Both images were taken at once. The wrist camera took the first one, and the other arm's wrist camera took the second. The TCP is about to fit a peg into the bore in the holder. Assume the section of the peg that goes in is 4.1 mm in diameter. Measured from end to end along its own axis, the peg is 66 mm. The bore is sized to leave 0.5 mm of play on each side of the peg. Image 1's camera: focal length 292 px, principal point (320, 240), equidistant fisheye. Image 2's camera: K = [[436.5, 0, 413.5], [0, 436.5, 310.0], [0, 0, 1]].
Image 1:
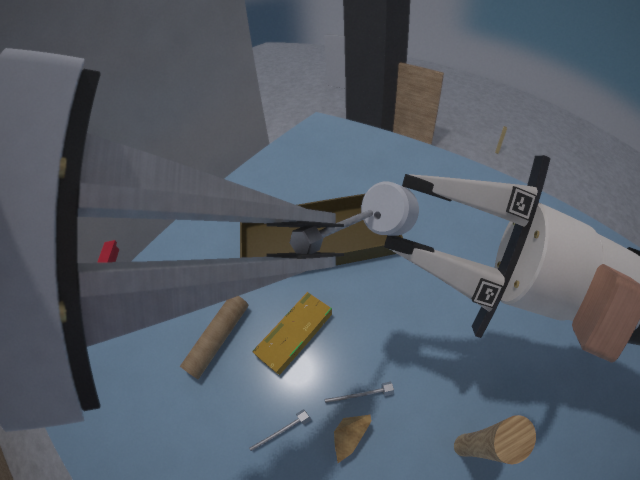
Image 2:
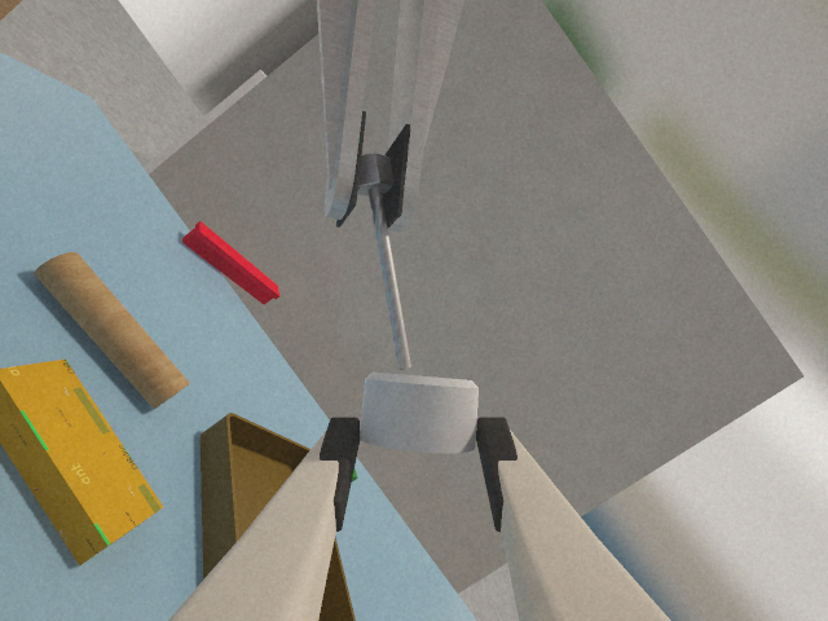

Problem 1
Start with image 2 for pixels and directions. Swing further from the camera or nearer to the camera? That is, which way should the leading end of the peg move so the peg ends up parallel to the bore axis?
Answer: nearer

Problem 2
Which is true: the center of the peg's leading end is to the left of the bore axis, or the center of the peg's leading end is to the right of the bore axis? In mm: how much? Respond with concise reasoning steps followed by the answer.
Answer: Leading end at (405, 368), bore at (403, 374)
Gap along the axis ≈ 1.8 mm
Pushed straight in, it lands at (404, 374)
Its miss has a component of 1.2 px to the right
Scale that way ≈ 3.29 px/mm
Offset = 1.2 / 3.29 = 0.4 mm
Answer: right, 0.4 mm

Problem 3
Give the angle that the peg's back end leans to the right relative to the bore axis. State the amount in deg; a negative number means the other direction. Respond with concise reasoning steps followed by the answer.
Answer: Leading end at (405, 368)
50 mm back along its center line: (377, 210)
If it were straight, that would be at (418, 214)
The difference has a component of 39.9 px to the left
At about 3.13 px/mm, that's 39.9 / 3.13 = 12.7 mm
Its back end leans asin(12.7 / 50) = 15° that way, so its leading end points to the right
Answer: -15

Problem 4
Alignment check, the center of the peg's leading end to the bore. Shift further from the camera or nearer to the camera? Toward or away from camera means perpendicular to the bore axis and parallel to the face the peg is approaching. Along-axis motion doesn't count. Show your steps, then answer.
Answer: Image 2: leading end at (405, 368), bore at (403, 374)
Image 1: leading end at (370, 212), bore at (377, 215)
Let g be the gap along the axis, d the offset away from image 2's camera, and s the offset to the right in image 2
s ≈ 0.4 mm
In image 2 it looks 1.8 mm out along the axis: 1.0 g = 1.8
In image 1 it looks 4.3 mm out along the axis: 0.49 g + 0.86 d - 0.16 s = 4.3
Solving: g = 1.8 mm, d = 4.0 mm
Answer: nearer

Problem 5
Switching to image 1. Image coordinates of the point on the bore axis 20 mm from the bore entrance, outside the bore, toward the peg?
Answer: (359, 213)

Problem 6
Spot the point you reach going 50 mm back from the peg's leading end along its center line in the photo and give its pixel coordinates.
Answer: (321, 233)

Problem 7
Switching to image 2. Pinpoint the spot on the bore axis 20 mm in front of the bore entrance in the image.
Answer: (409, 308)

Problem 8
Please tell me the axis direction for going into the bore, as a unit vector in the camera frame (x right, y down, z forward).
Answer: [-0.08, 0.99, -0.15]

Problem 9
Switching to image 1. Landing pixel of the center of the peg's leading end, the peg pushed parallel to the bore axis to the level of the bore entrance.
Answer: (372, 213)
